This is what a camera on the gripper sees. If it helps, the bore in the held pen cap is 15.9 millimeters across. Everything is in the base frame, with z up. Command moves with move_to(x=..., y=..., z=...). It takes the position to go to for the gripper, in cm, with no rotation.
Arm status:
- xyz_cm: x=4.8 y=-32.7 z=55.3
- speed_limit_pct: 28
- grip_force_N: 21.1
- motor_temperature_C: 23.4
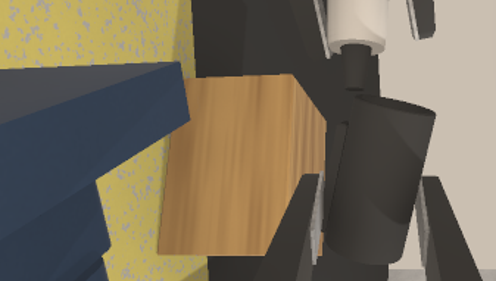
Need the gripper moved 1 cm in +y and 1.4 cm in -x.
move_to(x=3.4, y=-31.7, z=55.3)
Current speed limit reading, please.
28%
